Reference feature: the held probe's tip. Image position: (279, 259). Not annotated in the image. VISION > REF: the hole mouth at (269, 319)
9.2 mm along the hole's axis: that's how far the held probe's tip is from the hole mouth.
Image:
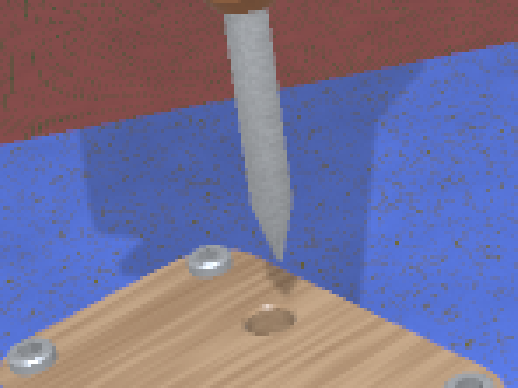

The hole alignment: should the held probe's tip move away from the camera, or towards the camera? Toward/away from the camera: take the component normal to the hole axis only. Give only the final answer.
Away
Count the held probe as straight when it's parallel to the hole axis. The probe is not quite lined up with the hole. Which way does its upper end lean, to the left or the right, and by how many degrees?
To the right, 3°
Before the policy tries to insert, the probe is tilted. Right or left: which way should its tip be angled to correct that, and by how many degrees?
Right, 3 degrees
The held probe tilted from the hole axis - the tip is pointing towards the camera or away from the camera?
Towards
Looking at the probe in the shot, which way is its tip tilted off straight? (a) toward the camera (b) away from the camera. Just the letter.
a
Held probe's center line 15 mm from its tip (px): (264, 145)
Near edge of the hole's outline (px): (272, 332)
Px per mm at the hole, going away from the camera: 4.1
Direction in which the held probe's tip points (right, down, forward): [0.07, 0.87, 0.48]
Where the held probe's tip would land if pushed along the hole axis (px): (291, 321)
